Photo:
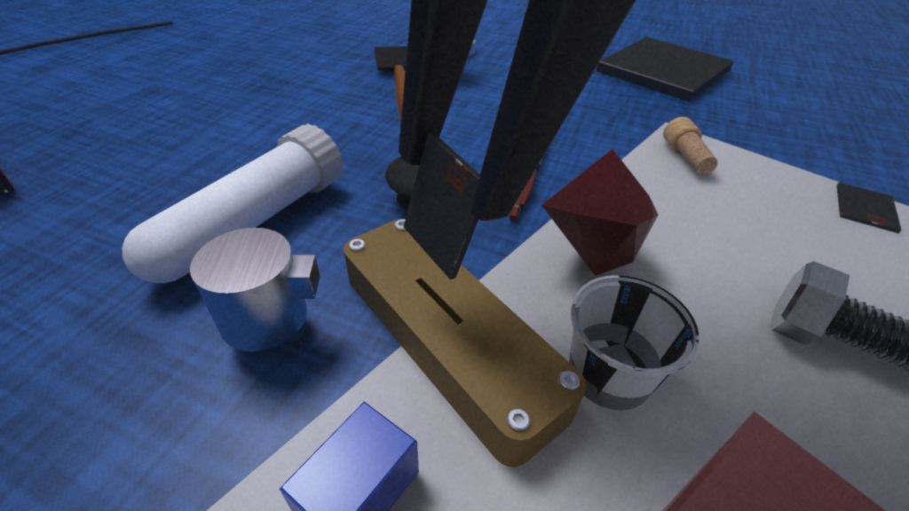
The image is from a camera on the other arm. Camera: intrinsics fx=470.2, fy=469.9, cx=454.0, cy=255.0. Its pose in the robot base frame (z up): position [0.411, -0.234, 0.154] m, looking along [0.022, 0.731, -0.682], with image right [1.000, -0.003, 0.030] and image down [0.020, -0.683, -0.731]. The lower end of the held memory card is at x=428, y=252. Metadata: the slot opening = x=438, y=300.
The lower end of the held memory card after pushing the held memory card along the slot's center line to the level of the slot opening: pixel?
x=429, y=311
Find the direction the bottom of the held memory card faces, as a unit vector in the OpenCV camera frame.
[-0.27, 0.73, 0.63]
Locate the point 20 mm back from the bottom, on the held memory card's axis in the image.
x=446, y=196
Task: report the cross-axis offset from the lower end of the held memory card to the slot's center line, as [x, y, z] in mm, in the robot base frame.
[3.0, 5.1, 0.0]
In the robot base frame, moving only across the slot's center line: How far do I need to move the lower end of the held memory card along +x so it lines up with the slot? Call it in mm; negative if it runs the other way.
3.0
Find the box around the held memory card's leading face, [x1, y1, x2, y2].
[403, 226, 455, 280]
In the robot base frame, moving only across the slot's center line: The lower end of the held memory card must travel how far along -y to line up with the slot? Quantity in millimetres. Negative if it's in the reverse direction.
-5.1
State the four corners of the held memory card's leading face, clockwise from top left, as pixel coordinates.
x=403, y=227, x=408, y=226, x=455, y=278, x=450, y=280
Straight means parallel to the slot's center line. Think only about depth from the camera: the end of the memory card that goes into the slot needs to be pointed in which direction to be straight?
Away from the camera
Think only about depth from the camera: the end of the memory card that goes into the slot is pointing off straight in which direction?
Toward the camera
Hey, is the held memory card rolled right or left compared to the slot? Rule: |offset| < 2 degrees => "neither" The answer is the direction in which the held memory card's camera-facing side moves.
neither
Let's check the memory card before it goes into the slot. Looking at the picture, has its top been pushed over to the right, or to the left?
Right
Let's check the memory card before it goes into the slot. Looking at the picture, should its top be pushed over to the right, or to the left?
Left
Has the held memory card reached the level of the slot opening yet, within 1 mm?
No
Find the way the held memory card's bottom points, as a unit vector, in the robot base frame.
[-0.24, -0.04, -0.97]
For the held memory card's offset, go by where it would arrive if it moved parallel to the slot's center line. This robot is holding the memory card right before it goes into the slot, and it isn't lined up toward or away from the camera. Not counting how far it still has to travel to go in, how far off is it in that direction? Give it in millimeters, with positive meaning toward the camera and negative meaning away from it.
+5.0 mm
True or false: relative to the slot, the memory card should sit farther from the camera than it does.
True
